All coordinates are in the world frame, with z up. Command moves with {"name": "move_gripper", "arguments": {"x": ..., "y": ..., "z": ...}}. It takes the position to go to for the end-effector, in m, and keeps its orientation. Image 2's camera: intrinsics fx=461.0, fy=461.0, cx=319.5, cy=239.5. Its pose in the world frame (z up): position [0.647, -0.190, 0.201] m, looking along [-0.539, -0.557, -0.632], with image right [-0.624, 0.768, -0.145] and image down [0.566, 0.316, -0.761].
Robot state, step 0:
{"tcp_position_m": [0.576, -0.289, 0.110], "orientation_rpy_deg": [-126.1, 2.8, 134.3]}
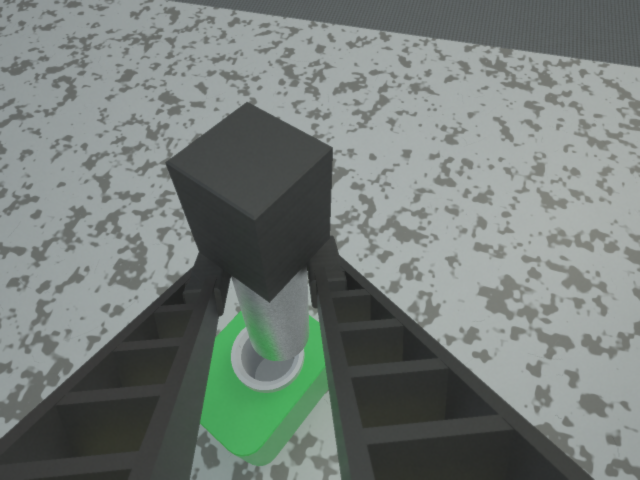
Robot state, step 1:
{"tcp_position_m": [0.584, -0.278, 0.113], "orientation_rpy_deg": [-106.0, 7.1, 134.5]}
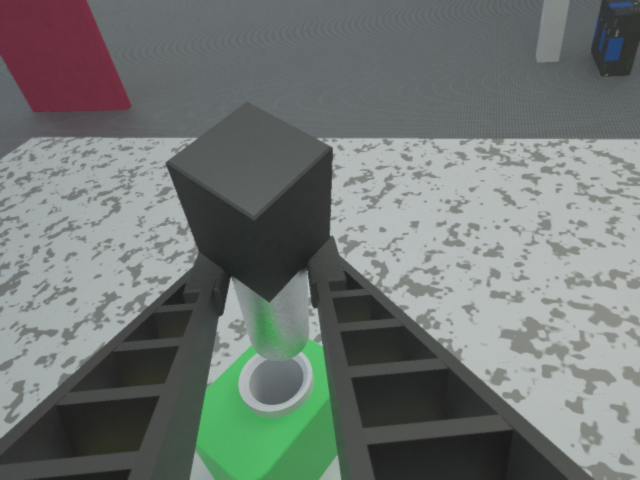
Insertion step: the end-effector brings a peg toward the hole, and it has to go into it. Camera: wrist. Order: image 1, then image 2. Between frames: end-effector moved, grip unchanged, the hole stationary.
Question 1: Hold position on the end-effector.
{"name": "move_gripper", "arguments": {"x": 0.584, "y": -0.278, "z": 0.113}}
